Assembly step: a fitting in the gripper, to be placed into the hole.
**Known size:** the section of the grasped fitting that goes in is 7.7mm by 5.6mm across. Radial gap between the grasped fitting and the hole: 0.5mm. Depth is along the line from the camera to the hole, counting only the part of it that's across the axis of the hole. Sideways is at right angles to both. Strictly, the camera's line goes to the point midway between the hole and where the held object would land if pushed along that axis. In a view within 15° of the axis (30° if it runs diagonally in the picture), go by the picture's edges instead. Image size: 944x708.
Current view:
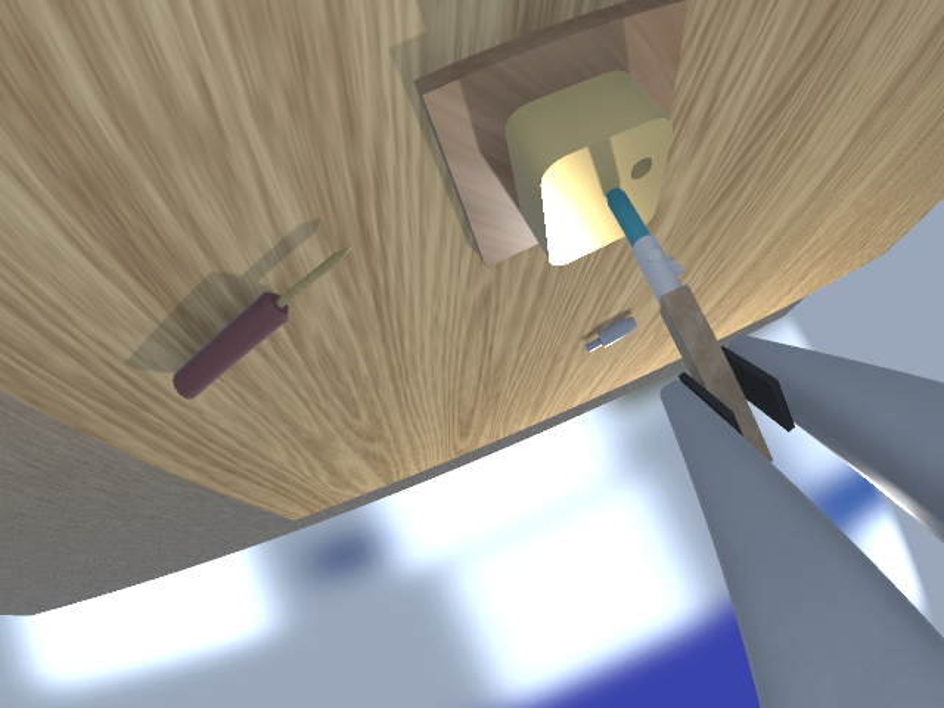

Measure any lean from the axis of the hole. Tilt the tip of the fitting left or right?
Left
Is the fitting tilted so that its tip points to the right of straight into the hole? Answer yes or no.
yes
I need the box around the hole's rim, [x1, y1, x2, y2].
[631, 157, 652, 179]
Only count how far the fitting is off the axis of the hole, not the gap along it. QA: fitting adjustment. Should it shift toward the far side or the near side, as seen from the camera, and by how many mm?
Near side, 2 mm
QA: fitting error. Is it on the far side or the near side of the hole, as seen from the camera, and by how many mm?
Far side, 2 mm
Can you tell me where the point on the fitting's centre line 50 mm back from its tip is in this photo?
(701, 353)
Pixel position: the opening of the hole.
(641, 168)
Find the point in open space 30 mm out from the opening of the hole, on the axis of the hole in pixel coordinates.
(704, 256)
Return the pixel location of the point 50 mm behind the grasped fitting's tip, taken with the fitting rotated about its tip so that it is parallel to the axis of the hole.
(713, 348)
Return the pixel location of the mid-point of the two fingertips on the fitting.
(710, 381)
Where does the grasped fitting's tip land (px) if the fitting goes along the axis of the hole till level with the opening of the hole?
(613, 193)
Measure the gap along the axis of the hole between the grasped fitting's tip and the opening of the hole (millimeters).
0 mm
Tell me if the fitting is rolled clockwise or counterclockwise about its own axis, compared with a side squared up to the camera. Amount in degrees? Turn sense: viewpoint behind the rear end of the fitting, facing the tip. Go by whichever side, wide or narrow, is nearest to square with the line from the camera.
clockwise, 12 degrees
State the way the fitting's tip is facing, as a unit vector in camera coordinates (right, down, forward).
[-0.31, -0.87, 0.38]
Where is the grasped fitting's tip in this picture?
(614, 194)
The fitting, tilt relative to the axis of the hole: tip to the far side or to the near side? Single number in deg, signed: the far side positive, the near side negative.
4
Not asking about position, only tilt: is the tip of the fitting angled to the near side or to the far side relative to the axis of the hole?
far side
